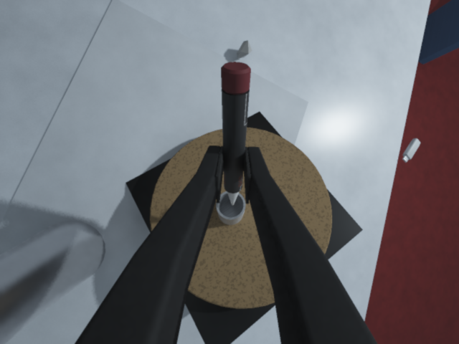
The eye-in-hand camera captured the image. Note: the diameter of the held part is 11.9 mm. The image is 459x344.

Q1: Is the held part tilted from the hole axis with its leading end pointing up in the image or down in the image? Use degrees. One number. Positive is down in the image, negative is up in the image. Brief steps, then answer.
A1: Leading end at (232, 204)
50 mm back along its center line: (234, 150)
If it were straight, that would be at (233, 180)
The difference has a component of 32.5 px up in the image
At about 1.76 px/mm, that's 32.5 / 1.76 = 18.5 mm
Its tail end leans asin(18.5 / 50) = 22° that way, so its leading end points down in the image
Answer: 22
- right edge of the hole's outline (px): (243, 204)
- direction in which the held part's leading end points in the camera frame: [-0.04, 0.71, 0.71]
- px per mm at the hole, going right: 1.4

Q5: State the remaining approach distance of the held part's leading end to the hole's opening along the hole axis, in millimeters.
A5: Unclear when looking along the axis: roughly 0 to 12 mm. A look from the side would help.
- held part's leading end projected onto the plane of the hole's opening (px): (232, 205)
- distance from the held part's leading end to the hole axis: 1.3 mm
